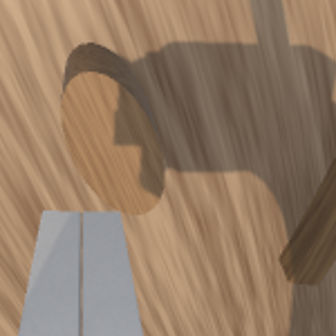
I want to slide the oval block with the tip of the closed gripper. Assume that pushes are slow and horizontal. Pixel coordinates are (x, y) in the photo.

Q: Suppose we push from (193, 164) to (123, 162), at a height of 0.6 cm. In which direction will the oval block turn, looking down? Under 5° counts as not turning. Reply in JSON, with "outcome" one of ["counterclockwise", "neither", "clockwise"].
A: {"outcome": "clockwise"}
